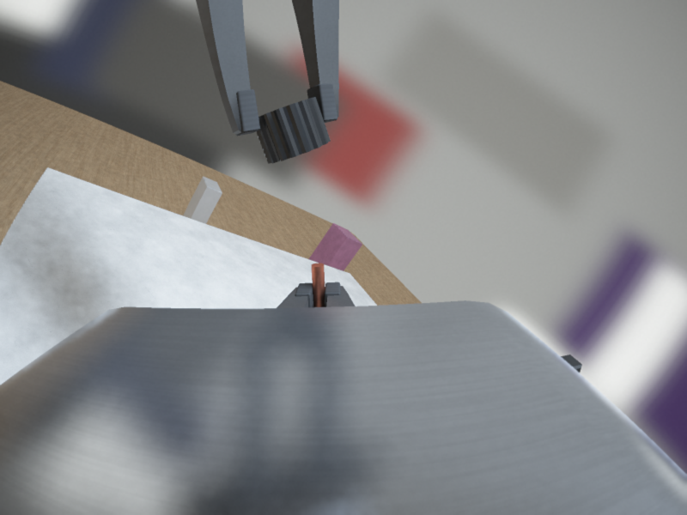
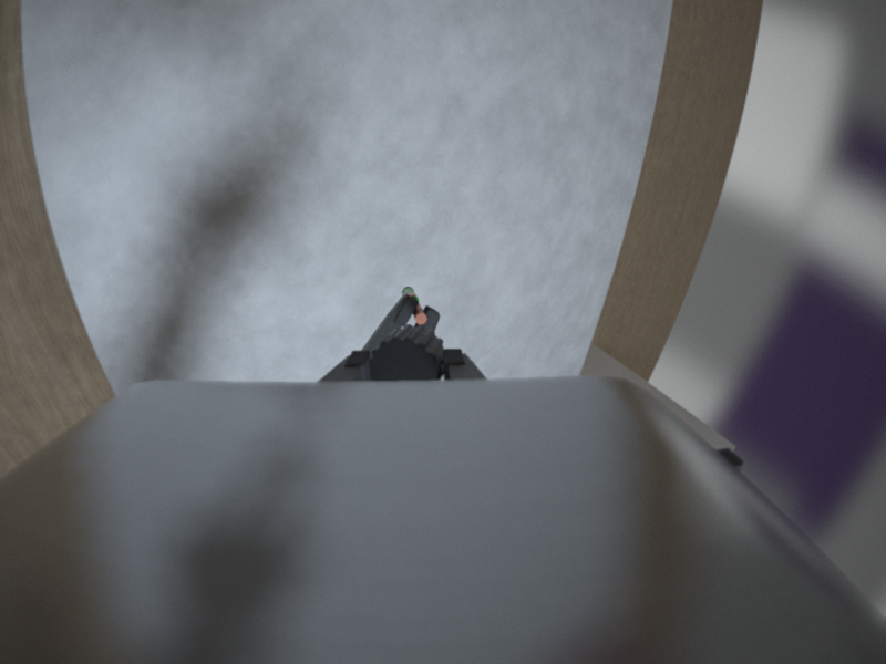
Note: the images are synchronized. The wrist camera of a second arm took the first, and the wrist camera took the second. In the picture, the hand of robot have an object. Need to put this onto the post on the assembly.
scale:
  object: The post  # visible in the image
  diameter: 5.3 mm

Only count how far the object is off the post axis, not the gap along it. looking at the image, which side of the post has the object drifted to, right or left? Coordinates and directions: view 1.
left
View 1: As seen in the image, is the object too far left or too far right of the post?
Too far left
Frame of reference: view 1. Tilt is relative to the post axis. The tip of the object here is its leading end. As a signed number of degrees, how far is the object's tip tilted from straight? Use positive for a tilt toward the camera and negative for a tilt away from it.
-9°
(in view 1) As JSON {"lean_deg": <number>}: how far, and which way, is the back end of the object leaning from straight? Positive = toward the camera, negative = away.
{"lean_deg": 9}
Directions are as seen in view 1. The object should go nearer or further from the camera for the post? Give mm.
Further, 6.0 mm.
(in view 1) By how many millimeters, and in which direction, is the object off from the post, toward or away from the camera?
6.0 mm toward the camera
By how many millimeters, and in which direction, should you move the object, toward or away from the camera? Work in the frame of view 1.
6.0 mm away from the camera
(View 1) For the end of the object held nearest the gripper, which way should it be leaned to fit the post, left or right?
right
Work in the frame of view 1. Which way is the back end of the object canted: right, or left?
It's canted left.
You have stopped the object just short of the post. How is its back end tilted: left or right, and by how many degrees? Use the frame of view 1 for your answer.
Left, 17°
